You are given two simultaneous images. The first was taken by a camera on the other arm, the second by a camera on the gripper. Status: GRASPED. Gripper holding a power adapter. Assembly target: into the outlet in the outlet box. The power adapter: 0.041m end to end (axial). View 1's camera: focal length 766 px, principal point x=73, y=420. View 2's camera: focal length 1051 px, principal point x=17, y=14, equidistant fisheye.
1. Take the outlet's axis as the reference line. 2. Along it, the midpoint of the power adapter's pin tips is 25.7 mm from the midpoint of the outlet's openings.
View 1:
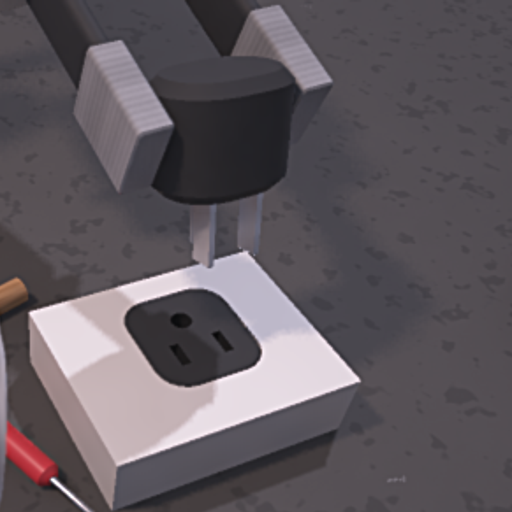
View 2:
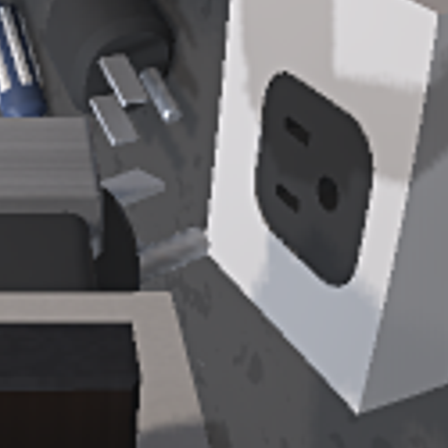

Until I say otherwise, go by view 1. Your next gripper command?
Swing the power adapter's rear end 8.7° to the right and 13.9° nearer to the camera, pivoting on its tip. Roll it 3.5° clockwise, as seen from its rear end. Move the power adapter 1 mm to the left and 4 mm nearer to the camera. Then slide it straight in.
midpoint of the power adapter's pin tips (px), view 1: x=212, y=250
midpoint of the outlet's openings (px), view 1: x=191, y=334
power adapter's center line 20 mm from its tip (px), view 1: x=216, y=167
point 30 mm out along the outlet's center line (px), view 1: x=210, y=244
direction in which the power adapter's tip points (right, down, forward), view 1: [0.07, 0.81, 0.59]
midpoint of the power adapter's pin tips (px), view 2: x=173, y=226
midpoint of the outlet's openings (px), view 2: x=308, y=178
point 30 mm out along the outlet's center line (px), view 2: x=143, y=207
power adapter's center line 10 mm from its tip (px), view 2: x=123, y=247
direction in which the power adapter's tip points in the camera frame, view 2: [0.82, -0.19, 0.53]
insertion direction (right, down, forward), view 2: [0.95, -0.09, 0.30]
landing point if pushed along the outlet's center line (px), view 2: x=313, y=200
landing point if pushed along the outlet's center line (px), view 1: x=197, y=326
